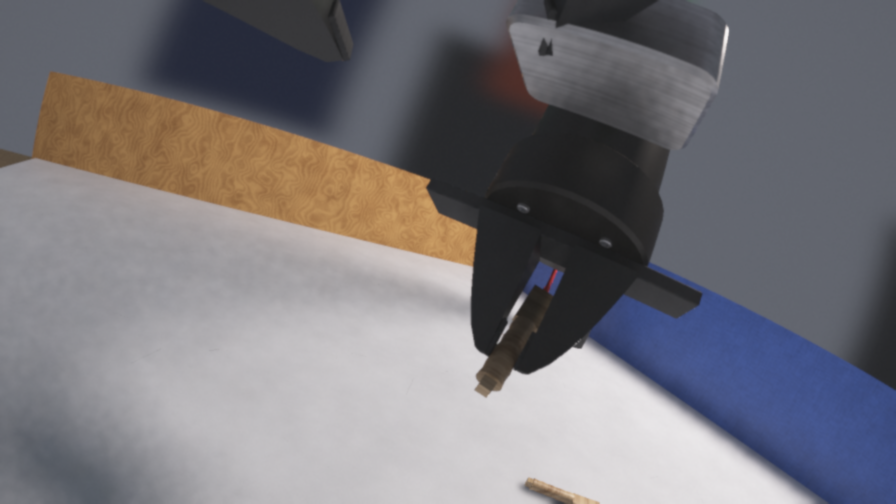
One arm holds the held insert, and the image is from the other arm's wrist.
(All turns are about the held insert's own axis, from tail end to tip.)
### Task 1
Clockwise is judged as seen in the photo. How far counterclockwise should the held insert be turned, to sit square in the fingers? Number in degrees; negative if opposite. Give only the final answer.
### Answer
9
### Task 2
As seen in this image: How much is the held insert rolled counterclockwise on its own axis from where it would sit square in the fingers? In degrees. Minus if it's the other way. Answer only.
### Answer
-9
